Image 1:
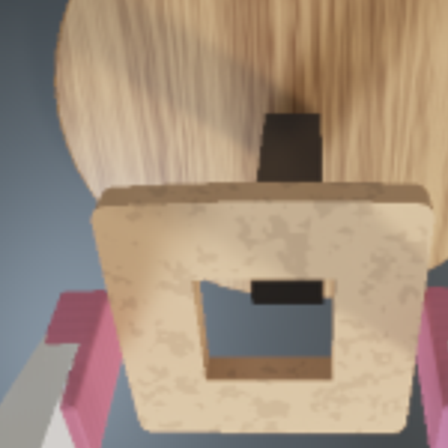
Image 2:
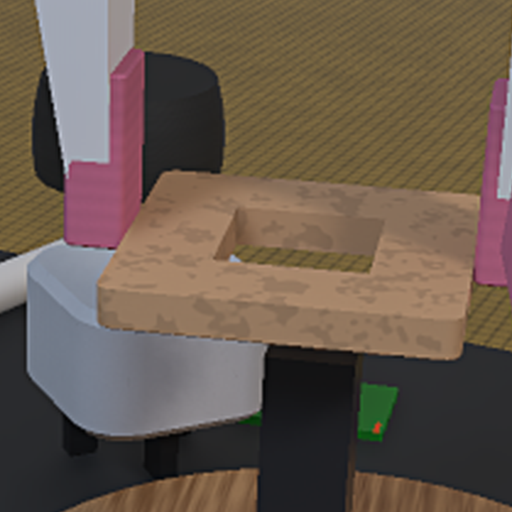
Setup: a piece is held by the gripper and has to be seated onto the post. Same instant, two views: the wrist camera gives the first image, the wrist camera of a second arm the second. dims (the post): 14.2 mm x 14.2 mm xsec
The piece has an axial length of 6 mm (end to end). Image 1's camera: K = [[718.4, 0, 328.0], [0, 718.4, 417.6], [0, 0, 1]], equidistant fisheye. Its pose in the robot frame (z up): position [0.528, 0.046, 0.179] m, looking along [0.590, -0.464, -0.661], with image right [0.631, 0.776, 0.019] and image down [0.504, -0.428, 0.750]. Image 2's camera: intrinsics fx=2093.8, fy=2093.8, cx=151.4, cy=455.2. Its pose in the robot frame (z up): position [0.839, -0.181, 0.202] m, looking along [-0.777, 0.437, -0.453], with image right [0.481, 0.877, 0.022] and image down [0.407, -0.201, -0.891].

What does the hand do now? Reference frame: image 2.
It's lined up and straight, so guide it straight on.

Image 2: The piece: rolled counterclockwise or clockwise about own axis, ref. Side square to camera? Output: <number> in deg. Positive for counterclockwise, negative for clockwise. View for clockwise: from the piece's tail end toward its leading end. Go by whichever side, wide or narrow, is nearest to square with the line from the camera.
-7
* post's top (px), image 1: (287, 276)
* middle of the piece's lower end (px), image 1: (267, 309)
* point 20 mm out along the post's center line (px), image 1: (284, 347)
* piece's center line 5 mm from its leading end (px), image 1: (266, 328)
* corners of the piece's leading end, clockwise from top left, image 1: (98, 186), (431, 183), (401, 409), (147, 408)
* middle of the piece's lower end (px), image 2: (299, 277)
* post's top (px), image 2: (315, 343)
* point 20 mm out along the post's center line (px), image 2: (322, 223)
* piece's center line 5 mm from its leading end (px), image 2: (300, 247)
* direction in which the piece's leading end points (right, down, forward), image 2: [-0.02, 0.89, 0.45]
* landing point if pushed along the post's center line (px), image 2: (295, 339)
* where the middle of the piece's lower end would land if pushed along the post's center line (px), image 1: (270, 274)
